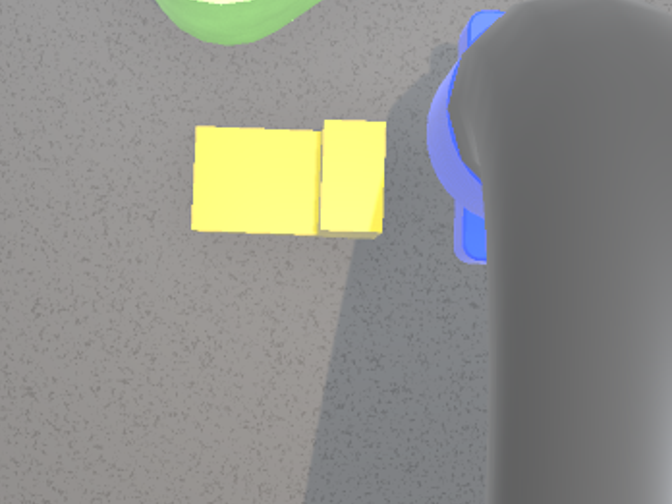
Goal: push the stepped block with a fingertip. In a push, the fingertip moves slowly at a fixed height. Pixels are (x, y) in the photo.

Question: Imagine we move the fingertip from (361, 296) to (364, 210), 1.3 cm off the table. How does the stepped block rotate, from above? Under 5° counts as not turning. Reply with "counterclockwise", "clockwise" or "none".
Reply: counterclockwise
